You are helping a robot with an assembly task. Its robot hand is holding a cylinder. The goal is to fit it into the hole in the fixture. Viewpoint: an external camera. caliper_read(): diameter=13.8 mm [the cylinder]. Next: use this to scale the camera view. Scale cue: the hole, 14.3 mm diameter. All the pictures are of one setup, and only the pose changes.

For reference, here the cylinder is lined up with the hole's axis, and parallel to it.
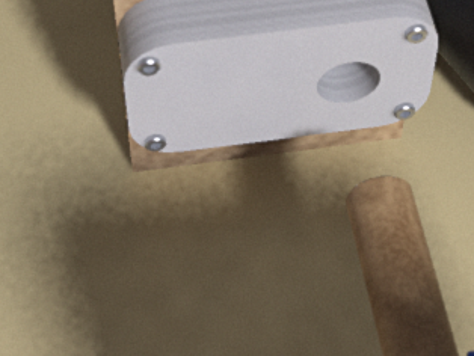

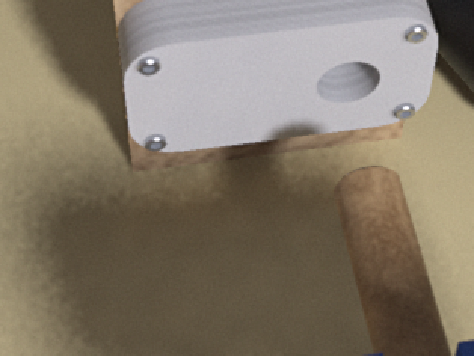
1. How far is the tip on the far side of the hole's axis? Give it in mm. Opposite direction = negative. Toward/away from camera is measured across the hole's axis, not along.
-3.4

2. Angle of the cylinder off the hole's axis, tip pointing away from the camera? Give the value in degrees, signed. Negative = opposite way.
0

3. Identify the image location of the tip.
(365, 183)

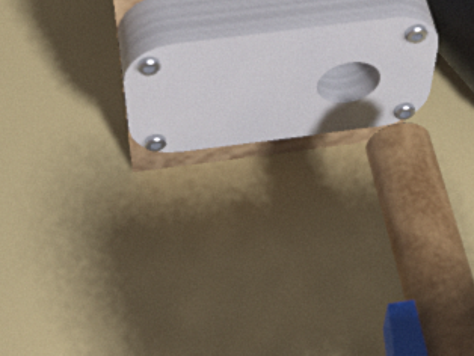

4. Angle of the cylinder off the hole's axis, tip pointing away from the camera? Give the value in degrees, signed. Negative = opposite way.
0

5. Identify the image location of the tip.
(396, 139)

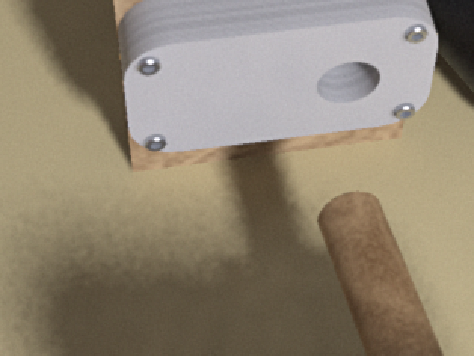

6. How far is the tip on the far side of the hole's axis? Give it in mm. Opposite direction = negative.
6.8

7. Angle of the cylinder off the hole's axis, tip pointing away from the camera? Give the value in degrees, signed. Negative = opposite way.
3

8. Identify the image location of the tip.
(347, 209)

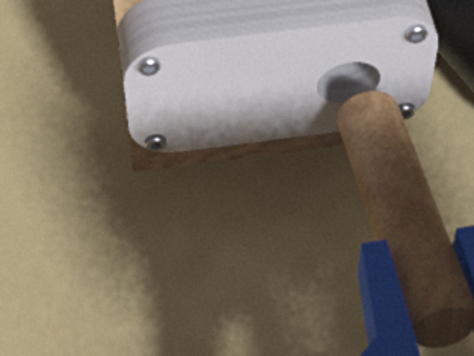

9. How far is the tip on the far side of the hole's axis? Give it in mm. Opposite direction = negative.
4.3

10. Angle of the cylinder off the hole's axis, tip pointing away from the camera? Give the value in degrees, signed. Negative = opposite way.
8

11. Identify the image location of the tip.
(366, 111)

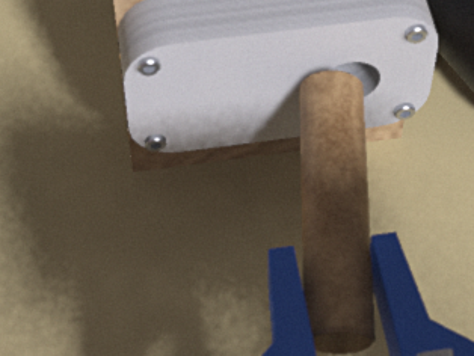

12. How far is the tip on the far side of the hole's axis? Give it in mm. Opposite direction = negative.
-2.6

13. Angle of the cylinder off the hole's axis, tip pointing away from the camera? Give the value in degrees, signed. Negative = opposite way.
-5

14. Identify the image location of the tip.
(331, 84)

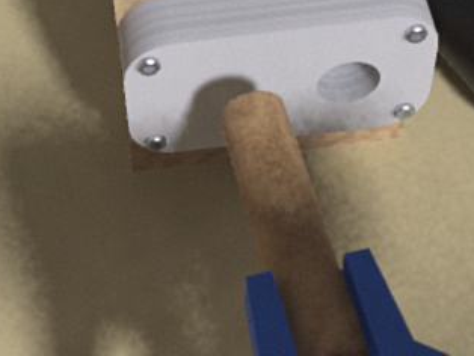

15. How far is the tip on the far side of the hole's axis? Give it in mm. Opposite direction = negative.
-14.1

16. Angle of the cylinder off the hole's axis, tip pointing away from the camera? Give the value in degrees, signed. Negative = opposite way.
-3

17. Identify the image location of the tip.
(250, 108)

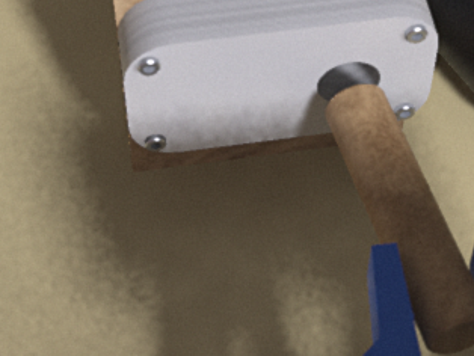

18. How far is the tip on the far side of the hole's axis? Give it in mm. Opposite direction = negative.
0.2

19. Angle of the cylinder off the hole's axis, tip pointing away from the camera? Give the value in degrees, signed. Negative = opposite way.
-2

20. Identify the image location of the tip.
(353, 102)
